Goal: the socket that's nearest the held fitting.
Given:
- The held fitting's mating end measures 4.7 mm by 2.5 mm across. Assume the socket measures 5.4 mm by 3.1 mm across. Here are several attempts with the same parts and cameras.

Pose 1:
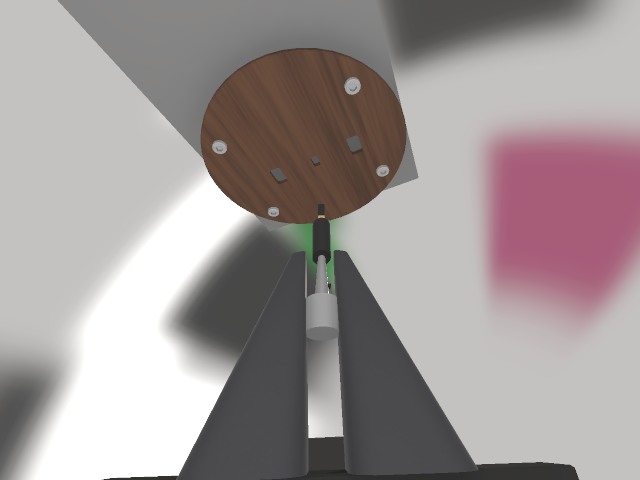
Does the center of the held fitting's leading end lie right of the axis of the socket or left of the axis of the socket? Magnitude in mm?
0 mm
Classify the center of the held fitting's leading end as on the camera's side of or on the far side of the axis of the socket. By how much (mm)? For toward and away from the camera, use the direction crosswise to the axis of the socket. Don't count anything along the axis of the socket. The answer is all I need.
0 mm

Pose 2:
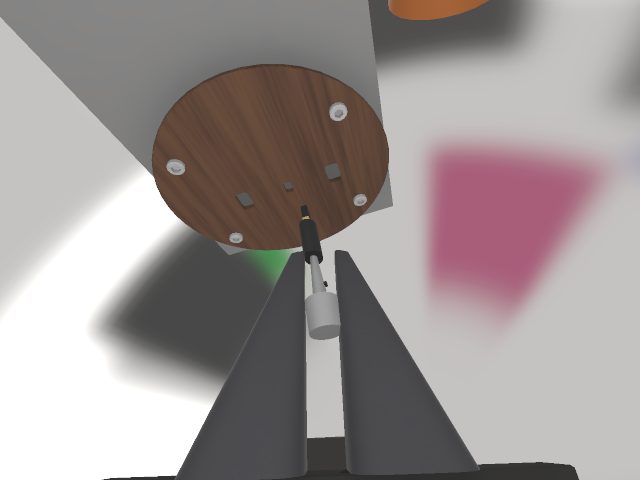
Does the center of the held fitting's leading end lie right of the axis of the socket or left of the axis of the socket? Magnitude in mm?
5 mm right
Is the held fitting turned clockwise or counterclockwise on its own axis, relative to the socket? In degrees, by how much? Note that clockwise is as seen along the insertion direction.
0 deg
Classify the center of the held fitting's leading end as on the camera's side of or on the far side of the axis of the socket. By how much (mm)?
4 mm to the far side
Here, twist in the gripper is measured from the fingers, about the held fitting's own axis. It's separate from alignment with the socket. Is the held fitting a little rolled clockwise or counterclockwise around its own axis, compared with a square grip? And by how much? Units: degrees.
14 deg counterclockwise

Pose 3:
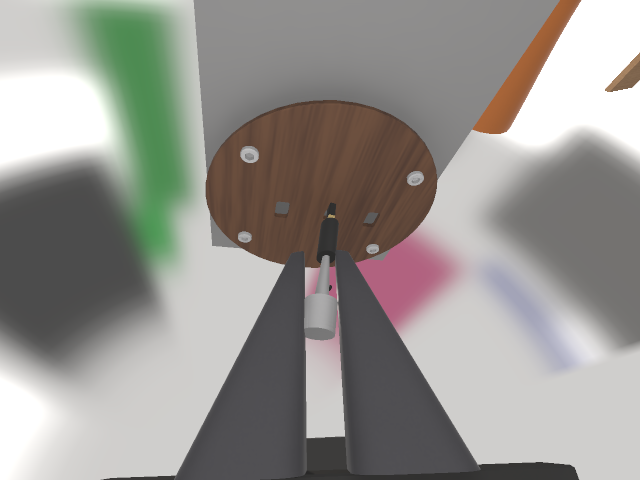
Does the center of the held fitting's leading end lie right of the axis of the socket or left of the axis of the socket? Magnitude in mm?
2 mm right
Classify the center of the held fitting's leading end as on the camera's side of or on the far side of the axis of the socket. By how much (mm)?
6 mm to the camera's side

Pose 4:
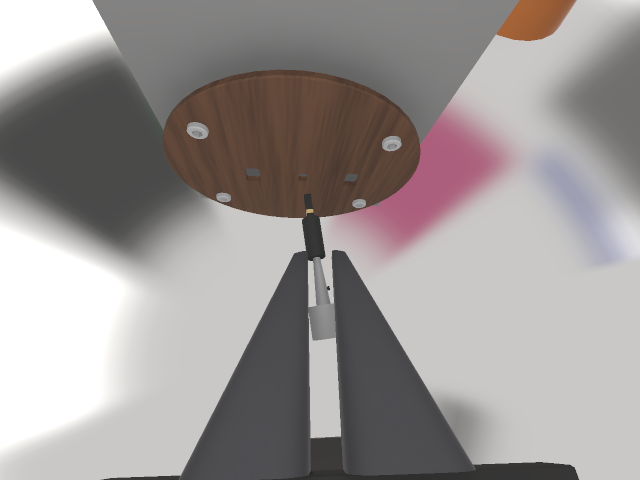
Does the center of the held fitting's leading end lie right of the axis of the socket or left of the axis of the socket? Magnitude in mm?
2 mm right
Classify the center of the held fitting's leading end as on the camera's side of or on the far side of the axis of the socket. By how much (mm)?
1 mm to the camera's side

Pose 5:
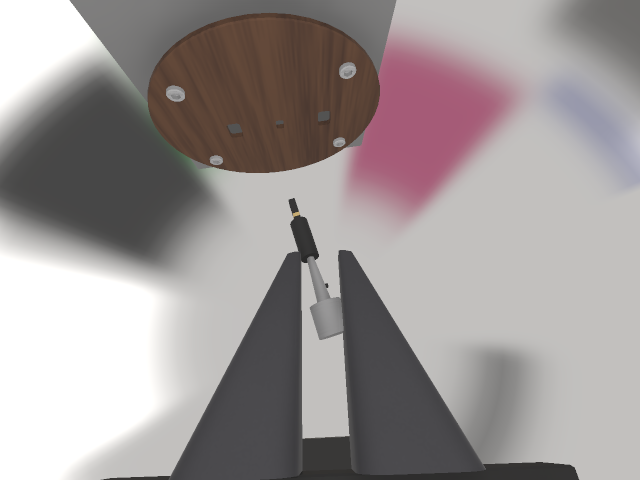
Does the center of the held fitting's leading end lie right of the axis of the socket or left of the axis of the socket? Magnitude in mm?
0 mm
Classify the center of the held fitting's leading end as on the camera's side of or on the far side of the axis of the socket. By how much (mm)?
4 mm to the camera's side

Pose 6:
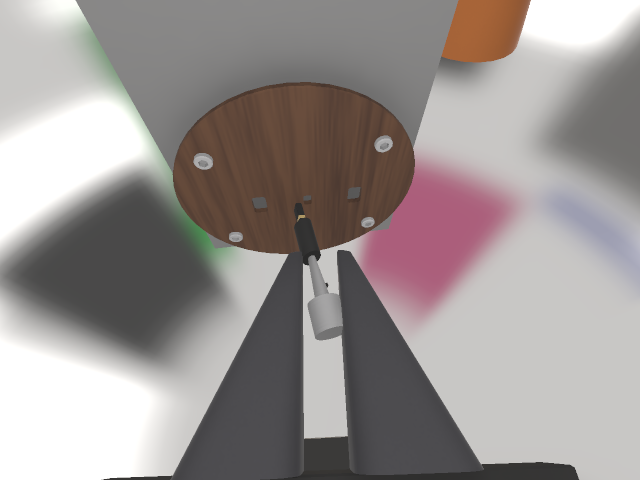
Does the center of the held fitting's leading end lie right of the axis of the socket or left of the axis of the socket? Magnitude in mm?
4 mm left
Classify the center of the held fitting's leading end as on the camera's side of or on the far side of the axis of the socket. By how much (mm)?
0 mm

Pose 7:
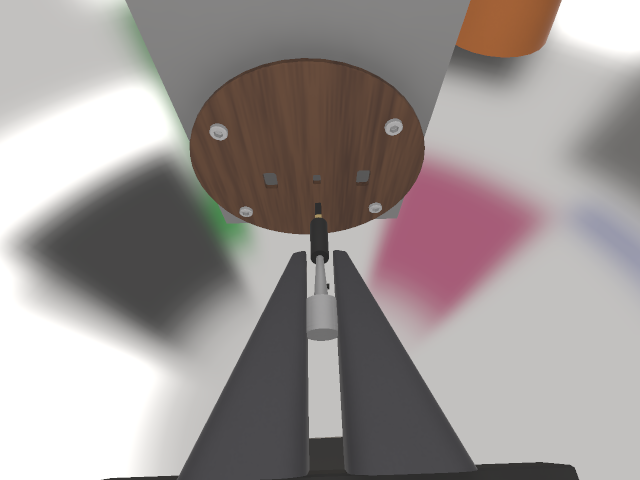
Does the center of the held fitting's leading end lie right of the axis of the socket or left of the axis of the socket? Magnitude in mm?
0 mm
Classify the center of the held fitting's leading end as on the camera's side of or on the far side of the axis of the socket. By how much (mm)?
3 mm to the far side

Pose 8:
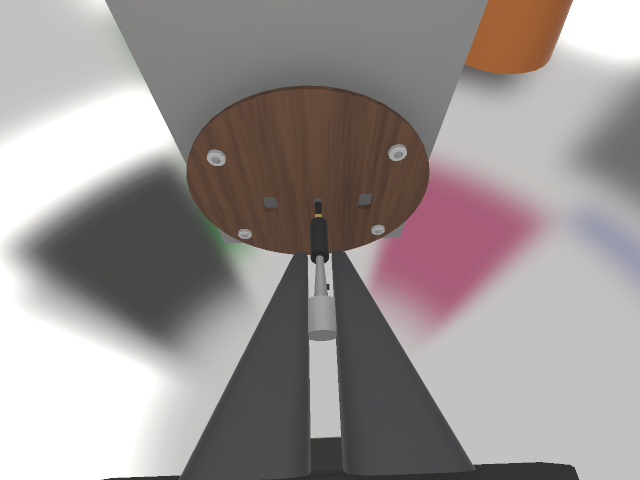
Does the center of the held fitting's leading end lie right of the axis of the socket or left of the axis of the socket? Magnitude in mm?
0 mm
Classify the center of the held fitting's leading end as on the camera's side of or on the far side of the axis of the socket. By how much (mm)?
0 mm
